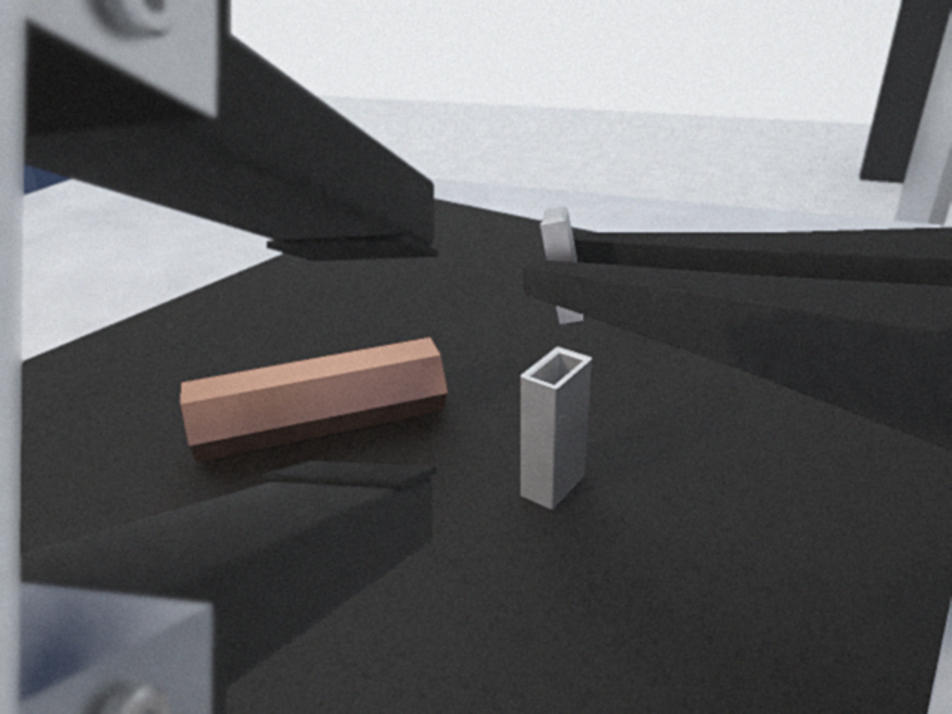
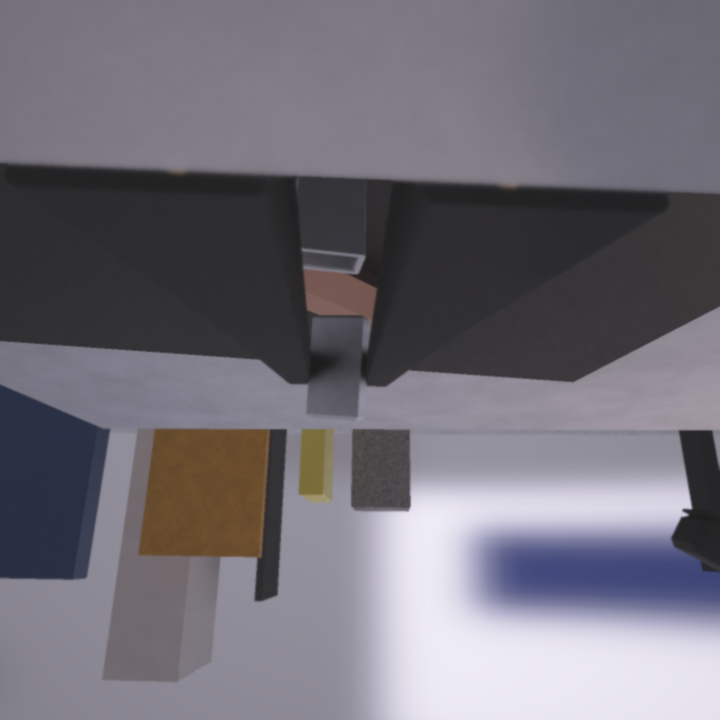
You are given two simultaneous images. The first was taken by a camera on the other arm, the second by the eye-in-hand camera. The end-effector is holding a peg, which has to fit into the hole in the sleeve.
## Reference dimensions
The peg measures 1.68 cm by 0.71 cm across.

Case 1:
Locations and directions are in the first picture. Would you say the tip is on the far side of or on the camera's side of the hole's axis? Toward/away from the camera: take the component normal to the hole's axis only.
camera's side

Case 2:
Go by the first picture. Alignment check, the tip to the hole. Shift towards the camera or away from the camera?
away

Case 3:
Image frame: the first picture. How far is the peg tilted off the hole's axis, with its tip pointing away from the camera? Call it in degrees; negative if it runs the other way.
-7.0

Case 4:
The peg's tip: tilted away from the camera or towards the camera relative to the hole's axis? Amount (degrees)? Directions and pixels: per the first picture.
7.0 degrees towards

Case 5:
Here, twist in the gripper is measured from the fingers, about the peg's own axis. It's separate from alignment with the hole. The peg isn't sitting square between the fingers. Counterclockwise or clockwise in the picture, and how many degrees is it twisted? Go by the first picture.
Counterclockwise, 20.1°

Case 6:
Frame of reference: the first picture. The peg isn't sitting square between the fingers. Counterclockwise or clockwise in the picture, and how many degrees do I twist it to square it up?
Clockwise, 20.1°

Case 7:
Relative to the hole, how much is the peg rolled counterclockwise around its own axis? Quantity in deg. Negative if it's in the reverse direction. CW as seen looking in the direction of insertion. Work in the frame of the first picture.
28.4

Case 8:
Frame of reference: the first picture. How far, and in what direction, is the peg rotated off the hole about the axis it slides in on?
28.4 degrees counterclockwise

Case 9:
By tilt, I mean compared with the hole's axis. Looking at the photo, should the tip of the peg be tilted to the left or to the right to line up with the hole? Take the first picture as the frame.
To the left.

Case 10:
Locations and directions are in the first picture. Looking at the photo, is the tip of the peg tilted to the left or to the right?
To the right.
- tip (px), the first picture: (573, 315)
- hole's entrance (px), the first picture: (556, 367)
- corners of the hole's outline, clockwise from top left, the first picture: (529, 375), (559, 351), (583, 358), (554, 384)
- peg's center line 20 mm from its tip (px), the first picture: (561, 253)
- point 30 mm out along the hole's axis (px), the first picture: (559, 284)
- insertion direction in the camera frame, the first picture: [0.03, 0.86, 0.50]
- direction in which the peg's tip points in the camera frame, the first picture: [0.22, 0.91, 0.36]
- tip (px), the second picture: (341, 316)
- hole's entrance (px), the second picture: (327, 261)
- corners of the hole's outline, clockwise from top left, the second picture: (300, 251), (358, 258), (353, 270), (298, 265)
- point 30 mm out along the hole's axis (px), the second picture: (324, 344)
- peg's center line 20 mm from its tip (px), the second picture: (337, 379)
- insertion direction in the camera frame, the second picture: [0.01, -0.95, 0.32]
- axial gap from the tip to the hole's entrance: 23 mm
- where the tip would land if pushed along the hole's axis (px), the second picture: (343, 252)
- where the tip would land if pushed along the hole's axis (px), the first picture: (570, 379)

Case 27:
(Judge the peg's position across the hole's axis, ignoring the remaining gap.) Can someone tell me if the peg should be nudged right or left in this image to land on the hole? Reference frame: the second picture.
It should be nudged left.

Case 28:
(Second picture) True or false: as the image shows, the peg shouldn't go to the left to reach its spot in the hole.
False
